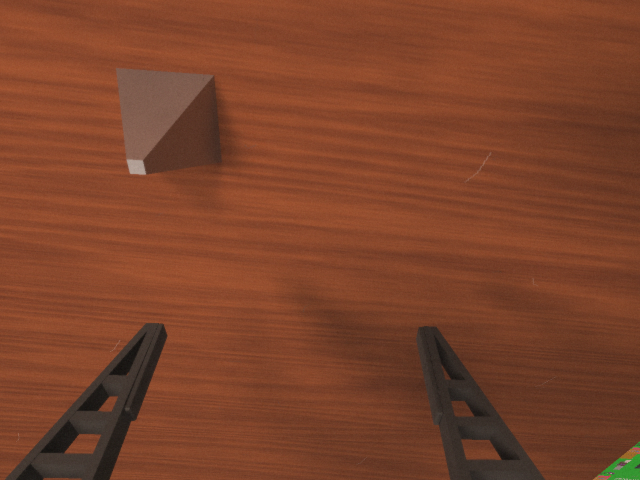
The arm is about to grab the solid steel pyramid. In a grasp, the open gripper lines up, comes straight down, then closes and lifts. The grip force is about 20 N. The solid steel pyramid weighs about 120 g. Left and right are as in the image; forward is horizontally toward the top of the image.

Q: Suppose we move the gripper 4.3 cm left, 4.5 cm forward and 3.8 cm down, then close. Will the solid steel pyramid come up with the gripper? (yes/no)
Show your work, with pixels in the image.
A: Open fingertips: [38, 146] and [283, 148]
Their height above the table: 2.3 cm
Way in: clear.
The fingers overlap it by 1.4 cm from their tips.
Width at the pads: 1.4 cm
Once gripped, the pads press on it about 20° from head-on.
Weight: about 120 g
Center of mass: [163, 130], 0.1 cm horizontally from the middle of where it's gripped
The pads can hold that.
Answer: yes
